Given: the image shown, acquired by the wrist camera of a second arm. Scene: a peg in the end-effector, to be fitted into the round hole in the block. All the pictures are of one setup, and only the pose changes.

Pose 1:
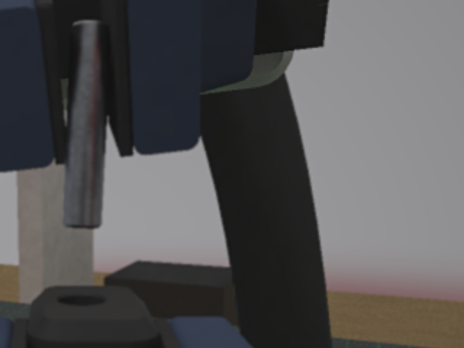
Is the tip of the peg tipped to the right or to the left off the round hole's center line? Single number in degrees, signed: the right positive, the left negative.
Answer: -2
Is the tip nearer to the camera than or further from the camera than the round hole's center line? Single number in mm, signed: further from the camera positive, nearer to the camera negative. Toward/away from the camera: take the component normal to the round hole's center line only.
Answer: 0.2
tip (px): [81, 227]

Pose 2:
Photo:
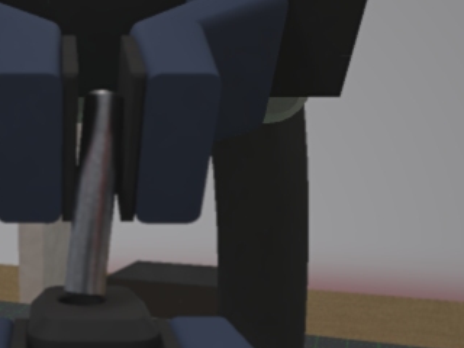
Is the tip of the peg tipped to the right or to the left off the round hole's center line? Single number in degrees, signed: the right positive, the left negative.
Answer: -5
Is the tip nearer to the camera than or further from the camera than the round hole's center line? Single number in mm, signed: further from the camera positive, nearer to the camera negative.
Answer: -5.1
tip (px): [83, 295]

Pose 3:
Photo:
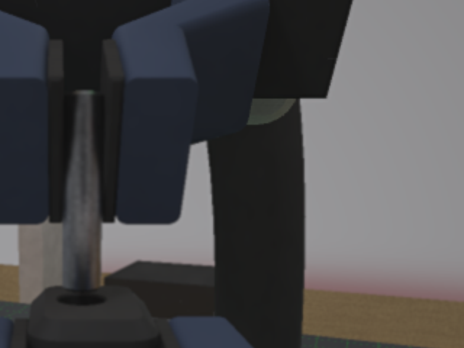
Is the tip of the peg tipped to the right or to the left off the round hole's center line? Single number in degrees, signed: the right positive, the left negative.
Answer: 0
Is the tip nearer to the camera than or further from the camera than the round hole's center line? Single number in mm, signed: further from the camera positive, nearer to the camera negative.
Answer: 0.0
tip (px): [81, 288]

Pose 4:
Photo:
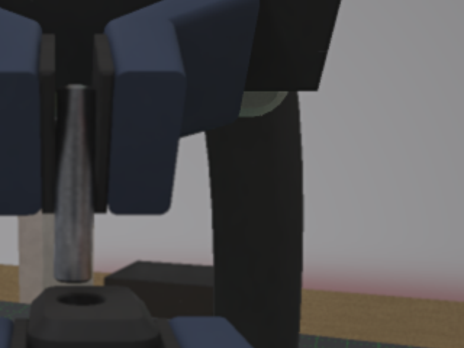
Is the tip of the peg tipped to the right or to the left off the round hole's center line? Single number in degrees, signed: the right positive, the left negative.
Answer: -1
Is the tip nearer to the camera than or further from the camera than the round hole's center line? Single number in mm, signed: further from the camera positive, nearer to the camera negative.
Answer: 1.6
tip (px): [72, 280]

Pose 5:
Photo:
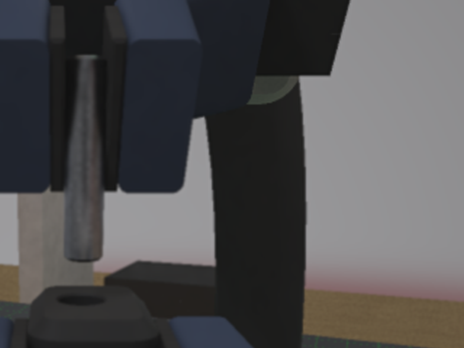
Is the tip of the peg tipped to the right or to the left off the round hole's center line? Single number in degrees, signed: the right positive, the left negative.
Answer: 0
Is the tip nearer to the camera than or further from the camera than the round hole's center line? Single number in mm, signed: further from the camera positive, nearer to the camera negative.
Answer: -0.1
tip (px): [83, 259]

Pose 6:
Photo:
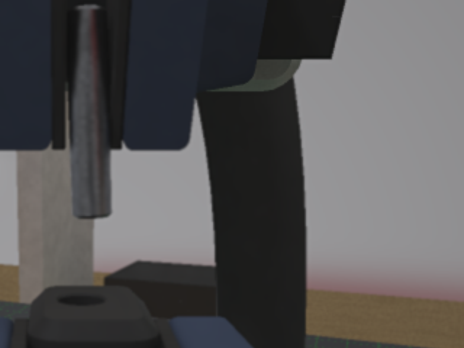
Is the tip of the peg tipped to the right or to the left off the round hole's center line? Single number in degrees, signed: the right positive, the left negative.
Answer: 3
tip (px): [92, 217]
